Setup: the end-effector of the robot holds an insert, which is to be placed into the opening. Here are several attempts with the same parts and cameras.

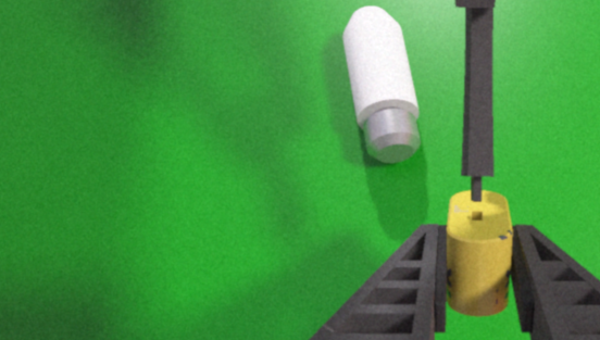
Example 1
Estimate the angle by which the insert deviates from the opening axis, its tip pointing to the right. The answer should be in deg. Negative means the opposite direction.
1

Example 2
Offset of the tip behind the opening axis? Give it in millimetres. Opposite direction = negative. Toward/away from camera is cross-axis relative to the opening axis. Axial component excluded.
-6.0

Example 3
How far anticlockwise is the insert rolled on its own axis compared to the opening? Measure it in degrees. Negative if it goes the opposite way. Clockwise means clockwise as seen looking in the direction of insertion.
6

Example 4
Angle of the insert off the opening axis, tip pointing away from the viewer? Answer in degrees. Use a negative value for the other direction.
-16

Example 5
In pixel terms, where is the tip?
(476, 201)

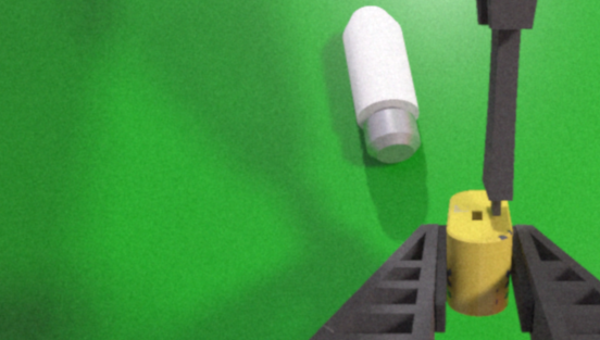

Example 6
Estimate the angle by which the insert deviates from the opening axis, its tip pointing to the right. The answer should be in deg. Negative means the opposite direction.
-1

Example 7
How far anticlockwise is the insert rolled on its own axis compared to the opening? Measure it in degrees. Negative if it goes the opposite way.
5

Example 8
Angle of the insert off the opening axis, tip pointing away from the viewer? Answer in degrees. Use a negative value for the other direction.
0

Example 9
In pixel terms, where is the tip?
(495, 211)

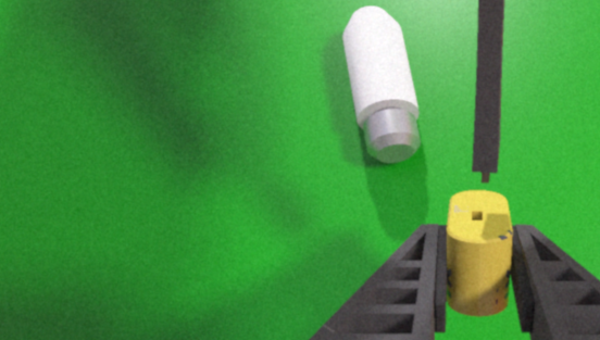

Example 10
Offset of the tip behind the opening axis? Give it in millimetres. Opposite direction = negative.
-1.1

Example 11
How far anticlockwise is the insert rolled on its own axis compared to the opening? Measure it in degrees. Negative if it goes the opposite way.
-4

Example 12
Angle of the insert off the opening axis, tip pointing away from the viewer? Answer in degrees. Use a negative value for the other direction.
13

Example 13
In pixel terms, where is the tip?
(485, 177)

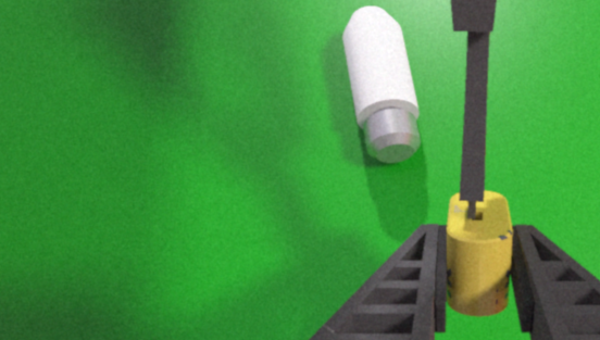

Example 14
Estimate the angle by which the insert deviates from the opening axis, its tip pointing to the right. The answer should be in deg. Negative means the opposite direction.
-1

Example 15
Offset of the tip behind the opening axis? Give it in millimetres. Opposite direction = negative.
-1.2

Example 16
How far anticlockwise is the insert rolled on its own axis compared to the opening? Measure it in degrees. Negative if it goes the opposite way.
-2

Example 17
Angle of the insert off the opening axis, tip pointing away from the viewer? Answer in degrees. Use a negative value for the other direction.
-5

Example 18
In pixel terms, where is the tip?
(471, 215)

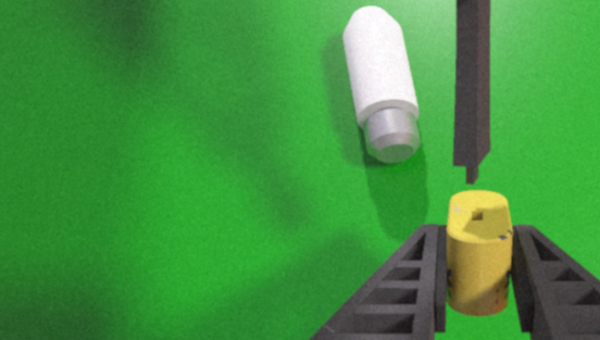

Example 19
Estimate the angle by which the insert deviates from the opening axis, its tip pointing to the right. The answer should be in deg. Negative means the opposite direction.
1

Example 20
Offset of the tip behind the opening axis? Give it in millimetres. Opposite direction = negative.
0.1

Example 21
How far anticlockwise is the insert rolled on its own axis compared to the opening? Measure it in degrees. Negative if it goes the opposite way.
-13

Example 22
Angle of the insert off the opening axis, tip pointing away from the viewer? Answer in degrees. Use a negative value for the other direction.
0

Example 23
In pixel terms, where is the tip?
(472, 180)
